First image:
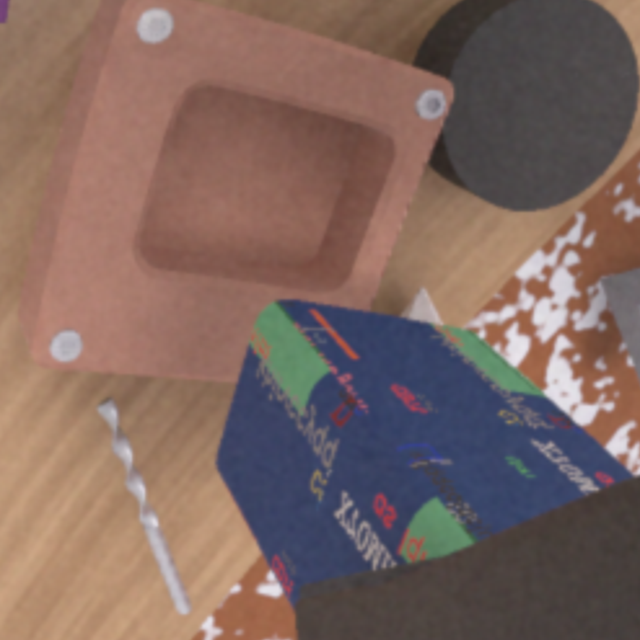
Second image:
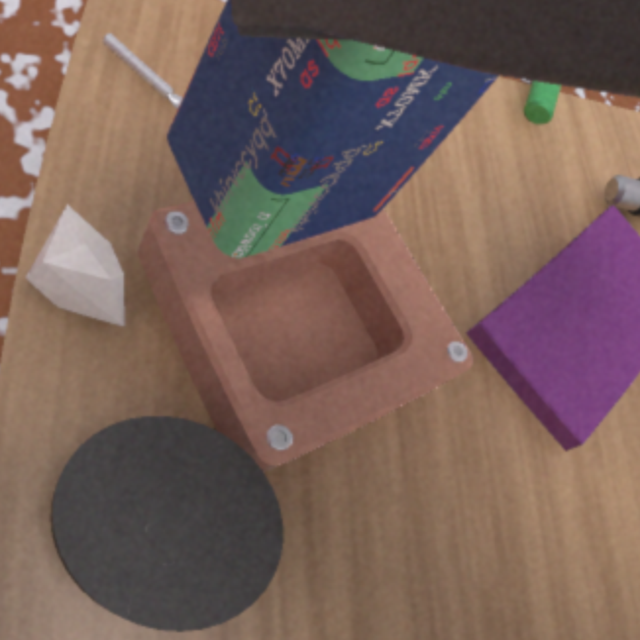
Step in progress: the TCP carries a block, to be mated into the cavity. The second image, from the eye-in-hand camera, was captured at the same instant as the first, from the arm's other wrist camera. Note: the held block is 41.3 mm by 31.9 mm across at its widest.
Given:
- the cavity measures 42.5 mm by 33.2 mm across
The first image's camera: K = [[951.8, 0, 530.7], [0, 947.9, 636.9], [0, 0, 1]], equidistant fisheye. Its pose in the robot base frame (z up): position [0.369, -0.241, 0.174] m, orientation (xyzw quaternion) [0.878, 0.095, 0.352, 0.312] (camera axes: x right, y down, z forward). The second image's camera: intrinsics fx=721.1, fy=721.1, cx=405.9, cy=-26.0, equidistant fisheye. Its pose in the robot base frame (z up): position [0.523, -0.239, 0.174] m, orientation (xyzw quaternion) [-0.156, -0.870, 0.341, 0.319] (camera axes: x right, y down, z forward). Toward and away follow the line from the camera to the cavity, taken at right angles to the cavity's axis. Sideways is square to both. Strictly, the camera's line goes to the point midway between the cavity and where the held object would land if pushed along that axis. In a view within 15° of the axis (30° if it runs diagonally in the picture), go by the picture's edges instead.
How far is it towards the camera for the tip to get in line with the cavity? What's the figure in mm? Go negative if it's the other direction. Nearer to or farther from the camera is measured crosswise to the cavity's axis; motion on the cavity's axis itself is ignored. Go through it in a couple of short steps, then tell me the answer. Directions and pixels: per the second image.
The second image: tip at (277, 173), cavity at (312, 313)
The first image: tip at (352, 402), cavity at (273, 197)
Let g be the gap along the axis, d the offset away from the second image's camera, and s the offset to the right in the second image
s ≈ -25.9 mm
In the second image it looks 15.3 mm out along the axis: 0.5 g + 0.86 d + 0.13 s = 15.3
In the first image it looks 30.2 mm out along the axis: 0.45 g - 0.57 d - 0.69 s = 30.2
Solving: g = 31.6 mm, d = 3.3 mm
Answer: 3.3
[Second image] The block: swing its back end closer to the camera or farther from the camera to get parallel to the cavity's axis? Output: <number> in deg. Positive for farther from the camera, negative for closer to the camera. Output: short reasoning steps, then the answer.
If it were straight, the block would be seen about 37° from end-on
It's seen about 40° from end-on
Its back end leans 40 - 37 = 3° farther from the camera, so its tip points closer to the camera
Answer: -3
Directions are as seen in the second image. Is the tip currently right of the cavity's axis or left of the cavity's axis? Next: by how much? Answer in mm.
25.9 mm left
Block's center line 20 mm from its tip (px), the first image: (403, 465)
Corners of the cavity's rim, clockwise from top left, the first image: (191, 80), (407, 138), (345, 299), (134, 268)
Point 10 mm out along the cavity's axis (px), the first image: (295, 212)
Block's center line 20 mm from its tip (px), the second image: (314, 116)
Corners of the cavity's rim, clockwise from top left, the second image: (205, 277), (351, 232), (413, 342), (267, 406)
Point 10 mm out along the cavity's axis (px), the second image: (328, 298)
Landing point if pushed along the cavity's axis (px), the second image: (235, 237)
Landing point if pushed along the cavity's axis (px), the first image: (280, 328)
